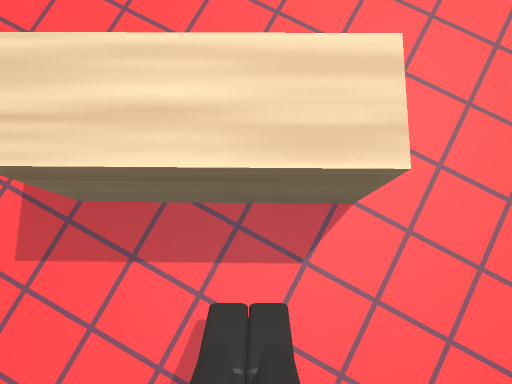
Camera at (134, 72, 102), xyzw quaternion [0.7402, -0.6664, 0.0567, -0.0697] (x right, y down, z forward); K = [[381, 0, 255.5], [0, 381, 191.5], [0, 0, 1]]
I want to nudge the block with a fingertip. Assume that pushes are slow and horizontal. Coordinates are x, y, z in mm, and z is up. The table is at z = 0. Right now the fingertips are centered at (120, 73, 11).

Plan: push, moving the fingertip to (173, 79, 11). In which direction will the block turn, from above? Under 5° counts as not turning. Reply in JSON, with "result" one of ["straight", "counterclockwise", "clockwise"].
{"result": "counterclockwise"}

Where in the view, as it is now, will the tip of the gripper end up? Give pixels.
(247, 101)
